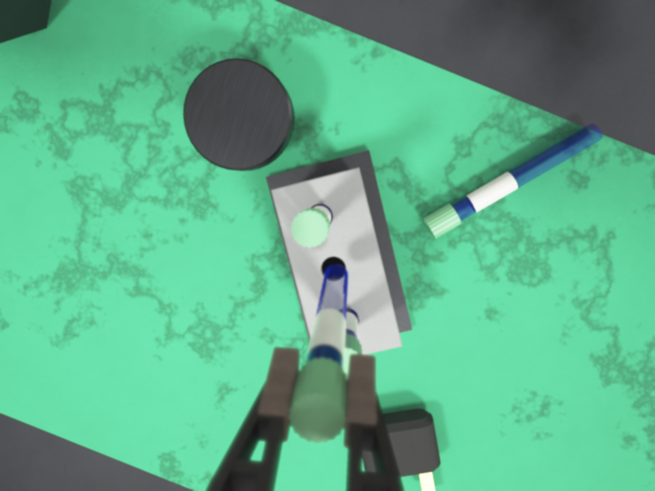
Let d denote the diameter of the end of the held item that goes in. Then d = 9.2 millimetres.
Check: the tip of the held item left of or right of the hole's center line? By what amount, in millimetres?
2 mm right
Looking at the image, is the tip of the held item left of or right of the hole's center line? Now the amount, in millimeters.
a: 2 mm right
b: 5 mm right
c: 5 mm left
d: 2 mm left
a
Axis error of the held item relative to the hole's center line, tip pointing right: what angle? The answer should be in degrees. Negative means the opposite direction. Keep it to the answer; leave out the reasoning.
+1
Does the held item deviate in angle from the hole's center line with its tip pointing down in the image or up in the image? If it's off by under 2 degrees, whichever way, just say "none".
Up
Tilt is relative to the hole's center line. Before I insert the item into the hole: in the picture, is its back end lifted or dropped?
Dropped
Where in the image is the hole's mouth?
(333, 268)
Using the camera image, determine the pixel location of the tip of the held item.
(336, 274)
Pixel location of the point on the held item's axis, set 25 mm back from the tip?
(333, 299)
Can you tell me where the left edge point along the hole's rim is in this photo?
(320, 268)
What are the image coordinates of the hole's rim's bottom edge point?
(333, 281)
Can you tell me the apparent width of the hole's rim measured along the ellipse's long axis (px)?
25
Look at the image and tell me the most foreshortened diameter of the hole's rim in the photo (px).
25
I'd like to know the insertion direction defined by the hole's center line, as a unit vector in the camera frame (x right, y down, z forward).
[0.05, -0.13, 0.99]
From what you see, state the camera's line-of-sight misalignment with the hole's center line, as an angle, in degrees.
11
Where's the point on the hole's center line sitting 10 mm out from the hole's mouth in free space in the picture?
(332, 273)
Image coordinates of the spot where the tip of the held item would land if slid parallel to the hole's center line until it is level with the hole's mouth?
(337, 266)
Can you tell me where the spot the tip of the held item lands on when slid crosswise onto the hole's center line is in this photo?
(331, 277)
